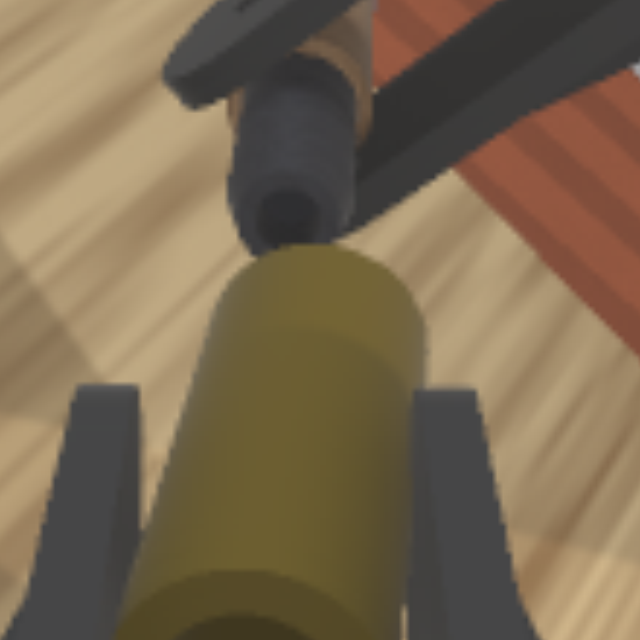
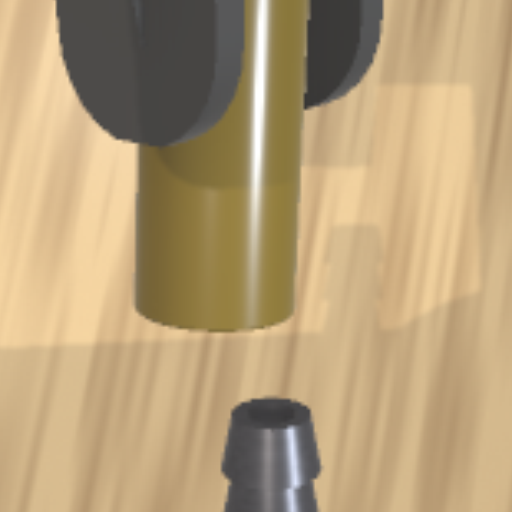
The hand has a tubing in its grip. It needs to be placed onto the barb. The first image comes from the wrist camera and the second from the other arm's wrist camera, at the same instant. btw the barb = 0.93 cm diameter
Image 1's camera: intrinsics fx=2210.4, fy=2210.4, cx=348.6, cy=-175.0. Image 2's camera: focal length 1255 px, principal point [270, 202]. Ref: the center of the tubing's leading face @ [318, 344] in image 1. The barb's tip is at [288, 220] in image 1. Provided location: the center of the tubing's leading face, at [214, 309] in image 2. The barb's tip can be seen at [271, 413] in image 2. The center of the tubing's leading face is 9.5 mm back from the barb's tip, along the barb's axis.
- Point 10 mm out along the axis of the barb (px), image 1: [281, 280]
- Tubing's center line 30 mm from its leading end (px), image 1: [267, 601]
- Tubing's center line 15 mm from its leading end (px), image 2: [219, 143]
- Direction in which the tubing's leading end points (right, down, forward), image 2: [-0.04, 0.98, 0.19]
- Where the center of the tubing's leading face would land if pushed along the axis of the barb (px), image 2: [215, 408]
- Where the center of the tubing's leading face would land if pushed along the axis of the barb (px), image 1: [322, 283]

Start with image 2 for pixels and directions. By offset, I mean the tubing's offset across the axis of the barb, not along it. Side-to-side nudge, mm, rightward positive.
5 mm

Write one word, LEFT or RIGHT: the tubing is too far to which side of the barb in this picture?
LEFT

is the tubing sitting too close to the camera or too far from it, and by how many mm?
too far from the camera, 1 mm

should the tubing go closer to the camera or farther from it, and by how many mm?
closer to the camera, 1 mm

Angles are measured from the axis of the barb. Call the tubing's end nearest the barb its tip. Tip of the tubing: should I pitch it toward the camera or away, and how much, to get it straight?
Away, 3°

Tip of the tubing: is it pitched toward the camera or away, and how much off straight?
Toward, 3°

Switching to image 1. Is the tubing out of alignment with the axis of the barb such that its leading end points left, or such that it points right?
Right

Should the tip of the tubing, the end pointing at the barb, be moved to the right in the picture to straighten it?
No
